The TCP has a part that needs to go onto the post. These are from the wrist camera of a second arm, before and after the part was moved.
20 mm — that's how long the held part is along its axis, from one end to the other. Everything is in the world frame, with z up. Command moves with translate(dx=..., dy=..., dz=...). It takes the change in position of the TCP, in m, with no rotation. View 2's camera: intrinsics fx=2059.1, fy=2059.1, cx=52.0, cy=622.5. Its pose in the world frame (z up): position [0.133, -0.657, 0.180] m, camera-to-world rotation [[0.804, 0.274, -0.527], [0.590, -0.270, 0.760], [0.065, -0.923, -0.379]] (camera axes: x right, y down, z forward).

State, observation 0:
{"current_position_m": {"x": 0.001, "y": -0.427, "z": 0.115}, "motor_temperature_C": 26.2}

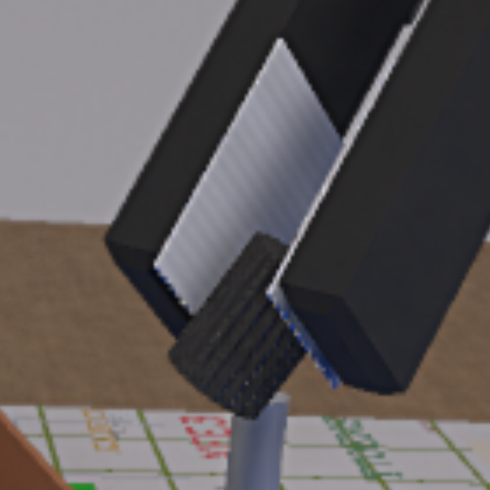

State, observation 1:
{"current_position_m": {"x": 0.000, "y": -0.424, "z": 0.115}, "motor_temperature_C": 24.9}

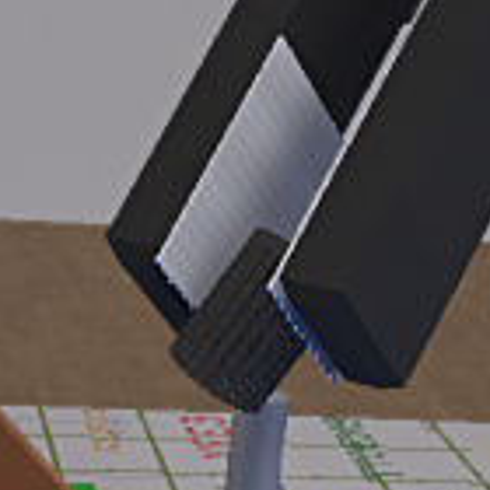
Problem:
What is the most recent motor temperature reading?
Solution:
24.9 C
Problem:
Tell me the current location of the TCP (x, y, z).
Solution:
{"x": 0.000, "y": -0.424, "z": 0.115}
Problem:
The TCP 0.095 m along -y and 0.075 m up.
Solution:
translate(dx=0.000, dy=-0.095, dz=0.075)
